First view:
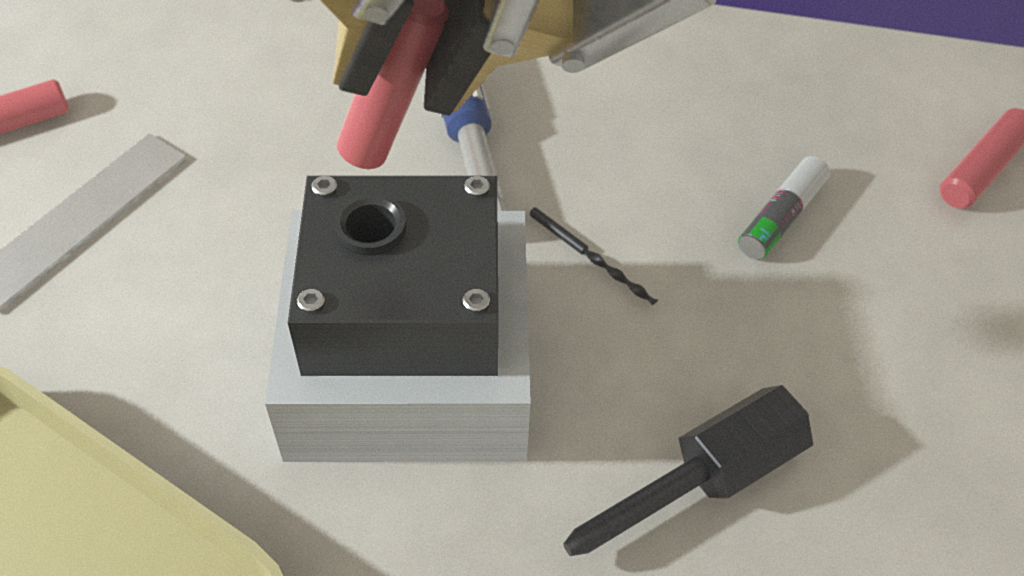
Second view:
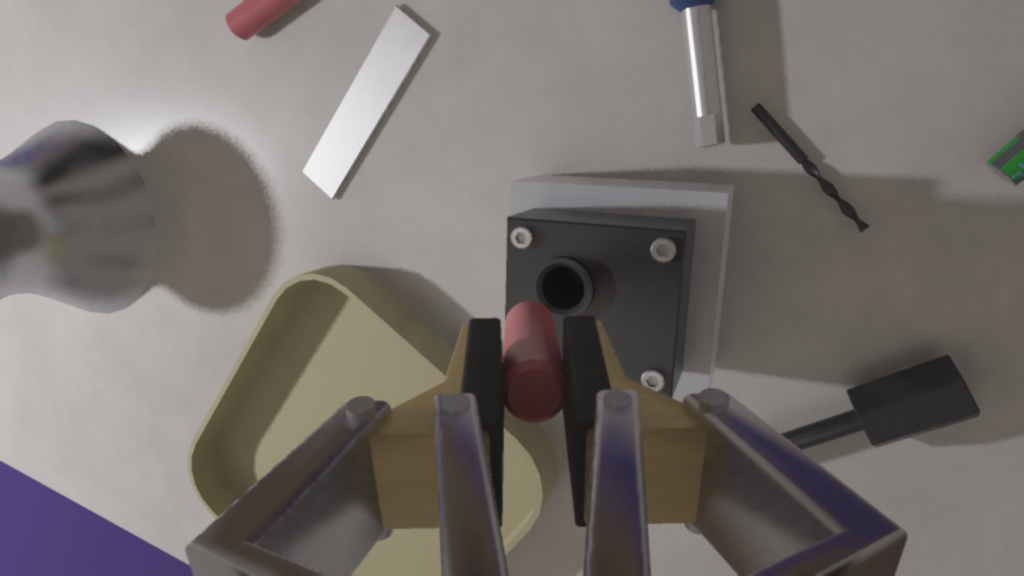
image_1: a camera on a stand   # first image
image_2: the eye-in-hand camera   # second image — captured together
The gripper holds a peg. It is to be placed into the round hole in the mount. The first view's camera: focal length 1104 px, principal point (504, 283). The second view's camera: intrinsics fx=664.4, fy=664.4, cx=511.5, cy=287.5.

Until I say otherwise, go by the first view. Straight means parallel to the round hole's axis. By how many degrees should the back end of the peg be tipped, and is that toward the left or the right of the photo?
21°, toward the left.
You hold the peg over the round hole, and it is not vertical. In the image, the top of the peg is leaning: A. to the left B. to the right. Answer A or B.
B
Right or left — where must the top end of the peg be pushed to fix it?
It must be pushed to the left.
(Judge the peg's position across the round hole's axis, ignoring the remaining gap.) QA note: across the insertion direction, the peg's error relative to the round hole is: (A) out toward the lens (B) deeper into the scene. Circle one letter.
A
